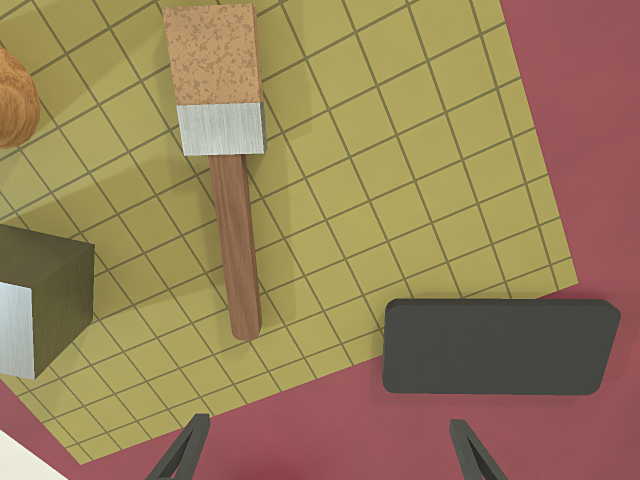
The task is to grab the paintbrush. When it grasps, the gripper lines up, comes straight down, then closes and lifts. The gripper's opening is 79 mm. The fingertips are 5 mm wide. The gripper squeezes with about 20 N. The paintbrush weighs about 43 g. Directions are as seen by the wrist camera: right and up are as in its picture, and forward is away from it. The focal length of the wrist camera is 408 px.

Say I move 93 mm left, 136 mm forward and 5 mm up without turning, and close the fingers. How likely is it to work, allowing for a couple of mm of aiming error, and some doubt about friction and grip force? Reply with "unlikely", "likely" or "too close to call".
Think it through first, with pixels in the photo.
Open fingertips: (125, 321) and (243, 323)
Their height above the table: 5 mm
Way in: a finger hits the paintbrush at (241, 325).
Answer: unlikely

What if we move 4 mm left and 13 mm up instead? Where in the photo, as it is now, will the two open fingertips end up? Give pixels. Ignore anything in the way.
(197, 379) and (437, 384)

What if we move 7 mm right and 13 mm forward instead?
(238, 403) and (457, 408)

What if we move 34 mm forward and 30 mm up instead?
(231, 311) and (423, 314)

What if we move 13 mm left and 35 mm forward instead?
(200, 382) and (390, 386)
